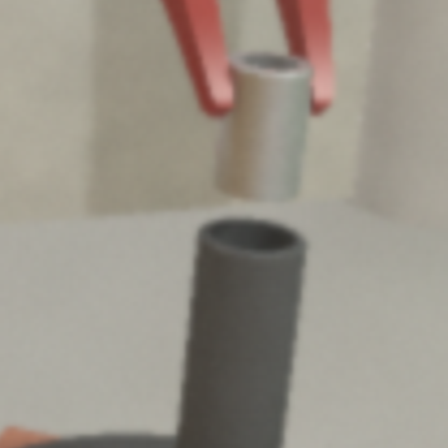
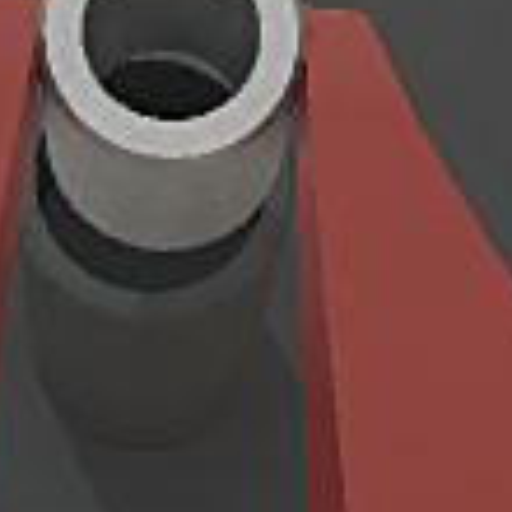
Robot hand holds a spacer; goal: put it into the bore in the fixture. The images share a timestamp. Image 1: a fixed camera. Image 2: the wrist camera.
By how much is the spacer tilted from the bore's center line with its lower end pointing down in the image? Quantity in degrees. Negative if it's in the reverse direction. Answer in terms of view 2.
0

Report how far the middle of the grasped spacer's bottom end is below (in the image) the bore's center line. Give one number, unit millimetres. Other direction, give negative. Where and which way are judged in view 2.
-1

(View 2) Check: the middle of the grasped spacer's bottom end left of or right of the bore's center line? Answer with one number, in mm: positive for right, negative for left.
+1

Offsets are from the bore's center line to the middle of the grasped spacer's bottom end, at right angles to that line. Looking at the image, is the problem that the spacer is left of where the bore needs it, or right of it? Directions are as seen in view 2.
It's right of it.

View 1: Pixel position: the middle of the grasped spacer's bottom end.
(256,187)

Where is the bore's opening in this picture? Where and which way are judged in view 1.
(252,235)

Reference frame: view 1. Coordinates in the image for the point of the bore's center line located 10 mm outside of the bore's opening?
(259,171)

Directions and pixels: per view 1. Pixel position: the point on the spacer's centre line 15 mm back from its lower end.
(267,88)

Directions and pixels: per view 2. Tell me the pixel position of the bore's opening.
(150,173)

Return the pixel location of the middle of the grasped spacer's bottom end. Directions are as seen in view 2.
(165,129)

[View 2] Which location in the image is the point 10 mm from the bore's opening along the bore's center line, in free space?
(152,129)

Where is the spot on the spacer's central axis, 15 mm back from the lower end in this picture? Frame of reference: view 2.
(169,53)

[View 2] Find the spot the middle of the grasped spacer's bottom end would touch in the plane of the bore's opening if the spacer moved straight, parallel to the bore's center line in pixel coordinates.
(162,163)

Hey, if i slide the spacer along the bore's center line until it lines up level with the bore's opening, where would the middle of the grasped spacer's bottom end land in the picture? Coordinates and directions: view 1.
(250,237)

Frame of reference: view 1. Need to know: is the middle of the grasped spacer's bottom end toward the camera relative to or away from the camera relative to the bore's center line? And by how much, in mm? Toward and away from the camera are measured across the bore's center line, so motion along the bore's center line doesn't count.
Toward, 1 mm

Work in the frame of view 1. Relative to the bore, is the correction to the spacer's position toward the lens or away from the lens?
Away from the lens
